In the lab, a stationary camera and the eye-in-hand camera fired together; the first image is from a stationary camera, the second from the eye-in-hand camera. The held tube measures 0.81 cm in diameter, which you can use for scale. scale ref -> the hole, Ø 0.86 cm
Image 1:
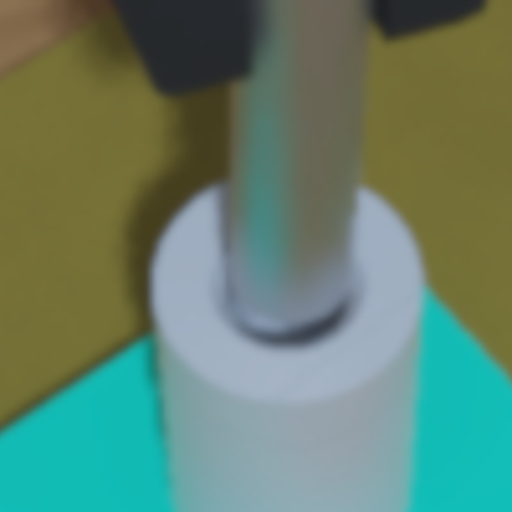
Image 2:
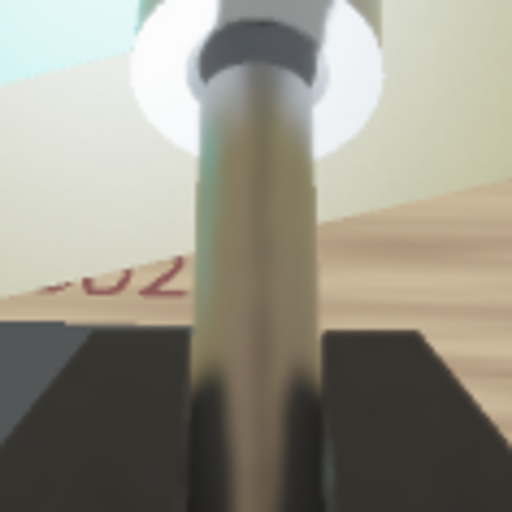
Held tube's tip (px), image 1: [290, 270]
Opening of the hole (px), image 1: [287, 283]
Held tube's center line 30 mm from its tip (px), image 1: [301, 5]
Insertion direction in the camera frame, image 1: [-0.05, 0.45, 0.89]
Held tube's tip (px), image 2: [255, 107]
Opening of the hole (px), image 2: [257, 74]
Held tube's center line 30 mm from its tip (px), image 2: [255, 426]
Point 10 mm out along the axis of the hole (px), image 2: [253, 166]
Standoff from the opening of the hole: 3 mm
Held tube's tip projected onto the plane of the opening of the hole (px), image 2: [257, 81]
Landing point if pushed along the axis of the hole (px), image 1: [291, 292]
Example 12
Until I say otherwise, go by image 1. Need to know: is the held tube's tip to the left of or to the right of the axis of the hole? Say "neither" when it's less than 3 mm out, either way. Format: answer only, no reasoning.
neither
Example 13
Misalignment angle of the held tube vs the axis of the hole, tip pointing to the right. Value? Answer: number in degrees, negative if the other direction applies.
-2
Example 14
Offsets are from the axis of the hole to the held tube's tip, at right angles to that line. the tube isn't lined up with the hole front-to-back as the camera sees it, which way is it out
forward, toward the camera
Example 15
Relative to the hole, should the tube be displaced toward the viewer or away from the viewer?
Away from the viewer
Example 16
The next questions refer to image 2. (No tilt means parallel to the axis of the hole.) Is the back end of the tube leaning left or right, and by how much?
Right, 2°
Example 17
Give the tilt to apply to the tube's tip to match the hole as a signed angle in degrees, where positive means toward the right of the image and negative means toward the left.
+2°
